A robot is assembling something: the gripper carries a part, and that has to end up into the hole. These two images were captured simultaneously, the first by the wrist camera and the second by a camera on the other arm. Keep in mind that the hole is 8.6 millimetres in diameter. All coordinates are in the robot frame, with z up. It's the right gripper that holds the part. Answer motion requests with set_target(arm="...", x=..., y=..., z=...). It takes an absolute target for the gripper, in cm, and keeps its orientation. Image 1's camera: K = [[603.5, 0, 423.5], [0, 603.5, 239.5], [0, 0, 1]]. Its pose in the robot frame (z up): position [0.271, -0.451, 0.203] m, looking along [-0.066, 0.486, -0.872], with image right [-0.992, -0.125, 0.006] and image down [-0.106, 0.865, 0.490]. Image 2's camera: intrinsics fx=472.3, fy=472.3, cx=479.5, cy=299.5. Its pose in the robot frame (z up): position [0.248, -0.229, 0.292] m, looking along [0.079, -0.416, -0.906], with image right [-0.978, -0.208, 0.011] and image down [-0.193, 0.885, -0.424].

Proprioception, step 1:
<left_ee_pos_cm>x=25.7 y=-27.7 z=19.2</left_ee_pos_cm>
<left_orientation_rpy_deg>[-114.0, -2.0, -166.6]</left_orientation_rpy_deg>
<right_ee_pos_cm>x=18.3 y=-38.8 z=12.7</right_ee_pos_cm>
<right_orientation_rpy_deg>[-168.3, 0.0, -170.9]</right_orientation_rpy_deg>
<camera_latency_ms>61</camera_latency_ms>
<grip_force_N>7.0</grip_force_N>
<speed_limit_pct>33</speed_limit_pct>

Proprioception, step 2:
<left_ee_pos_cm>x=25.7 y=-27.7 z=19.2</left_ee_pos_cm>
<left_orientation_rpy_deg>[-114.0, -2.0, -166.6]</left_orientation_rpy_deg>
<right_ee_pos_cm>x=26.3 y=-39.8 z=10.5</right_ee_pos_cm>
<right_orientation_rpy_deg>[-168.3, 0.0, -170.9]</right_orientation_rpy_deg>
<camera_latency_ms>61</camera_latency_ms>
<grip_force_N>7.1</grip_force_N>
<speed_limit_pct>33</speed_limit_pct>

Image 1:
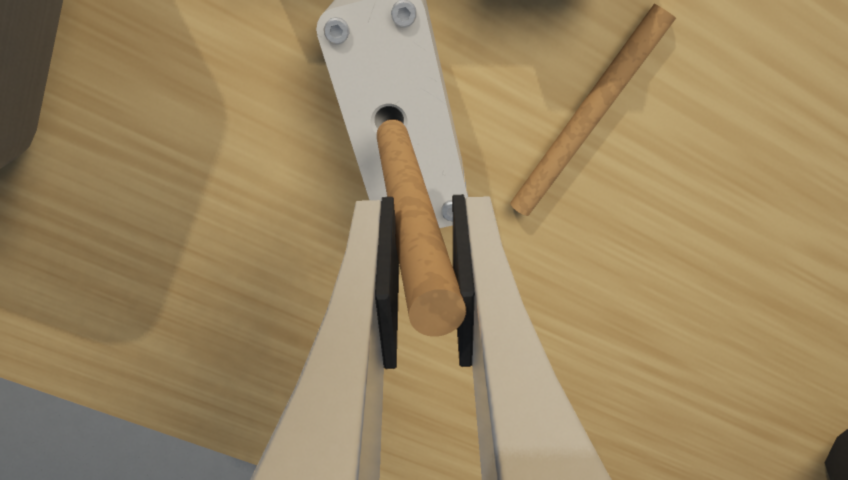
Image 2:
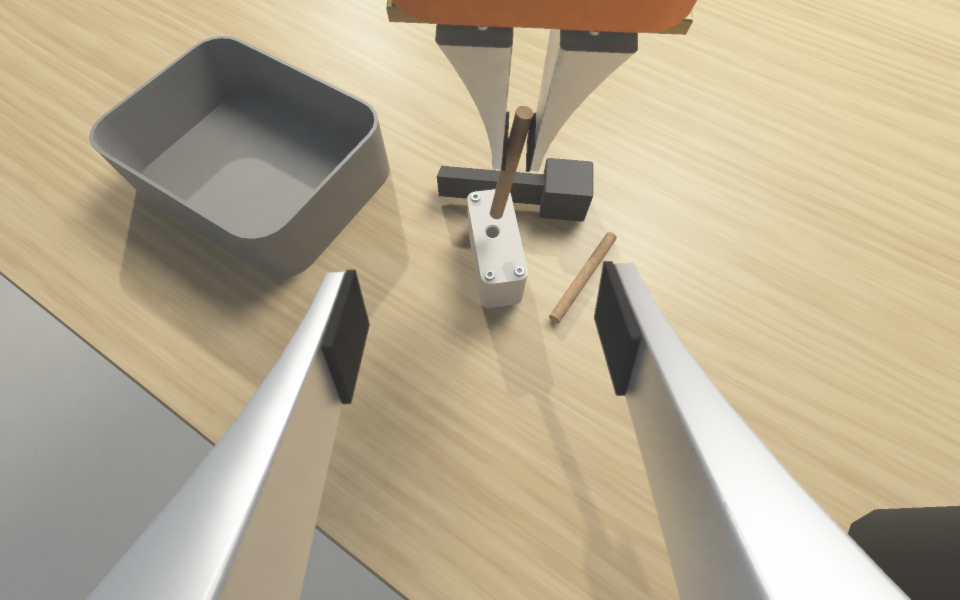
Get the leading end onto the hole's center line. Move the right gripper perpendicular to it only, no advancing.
set_target(arm="right", x=26.4, y=-39.6, z=10.5)
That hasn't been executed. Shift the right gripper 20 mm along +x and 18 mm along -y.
set_target(arm="right", x=28.3, y=-41.6, z=10.5)
